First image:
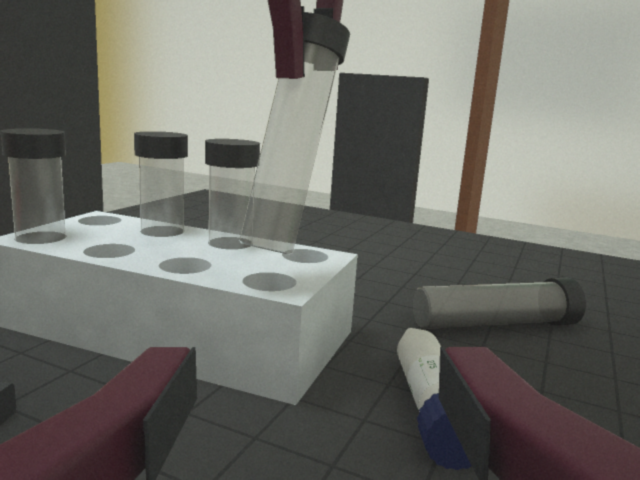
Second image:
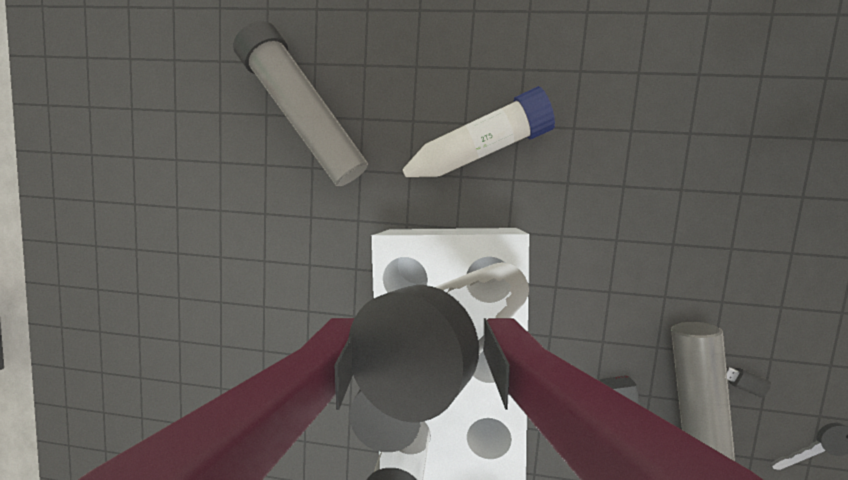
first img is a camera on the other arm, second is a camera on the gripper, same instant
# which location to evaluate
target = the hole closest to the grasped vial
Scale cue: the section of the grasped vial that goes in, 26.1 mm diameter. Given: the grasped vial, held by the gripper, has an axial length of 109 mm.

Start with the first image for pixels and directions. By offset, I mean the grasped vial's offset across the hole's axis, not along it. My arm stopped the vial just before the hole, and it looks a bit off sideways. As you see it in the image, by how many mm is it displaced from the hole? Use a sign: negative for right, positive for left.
+2.6 mm
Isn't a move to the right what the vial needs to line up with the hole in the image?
Yes
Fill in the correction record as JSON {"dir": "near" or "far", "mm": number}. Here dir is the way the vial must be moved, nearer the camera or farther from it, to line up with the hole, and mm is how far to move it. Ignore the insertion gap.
{"dir": "far", "mm": 5.3}
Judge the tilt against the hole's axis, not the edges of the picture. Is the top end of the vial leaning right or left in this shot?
Right.
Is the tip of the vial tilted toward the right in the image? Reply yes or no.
no
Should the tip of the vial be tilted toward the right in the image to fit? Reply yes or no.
yes
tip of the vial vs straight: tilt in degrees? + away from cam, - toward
-15°
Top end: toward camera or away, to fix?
toward
